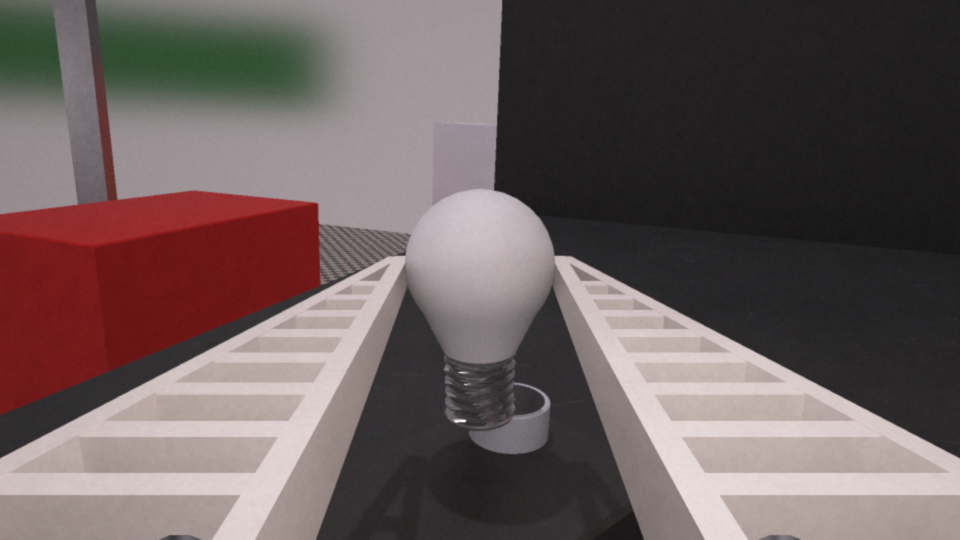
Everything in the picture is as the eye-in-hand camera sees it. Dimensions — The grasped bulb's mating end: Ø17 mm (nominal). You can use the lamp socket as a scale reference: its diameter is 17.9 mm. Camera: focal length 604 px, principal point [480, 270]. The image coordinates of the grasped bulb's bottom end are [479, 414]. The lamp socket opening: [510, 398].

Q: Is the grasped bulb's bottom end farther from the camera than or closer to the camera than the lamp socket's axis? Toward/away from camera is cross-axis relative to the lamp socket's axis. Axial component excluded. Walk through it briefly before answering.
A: Bottom at [479, 414], lamp socket at [510, 398]
Gap along the axis ≈ 0.4 mm
Pushed straight in, it lands at [479, 416]
Its miss has a component of 19.5 px closer to the camera
Scale that way ≈ 1.87 px/mm
Offset = 19.5 / 1.87 = 10.4 mm
So: Closer
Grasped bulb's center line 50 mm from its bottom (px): [480, 207]
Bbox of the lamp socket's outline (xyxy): [475, 383, 545, 415]
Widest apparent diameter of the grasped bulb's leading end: 64 px
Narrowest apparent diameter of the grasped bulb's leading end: 31 px
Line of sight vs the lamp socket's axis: 64°
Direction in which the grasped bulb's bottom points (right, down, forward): [0.00, 0.97, 0.26]
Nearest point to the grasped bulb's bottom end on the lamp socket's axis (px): [510, 397]
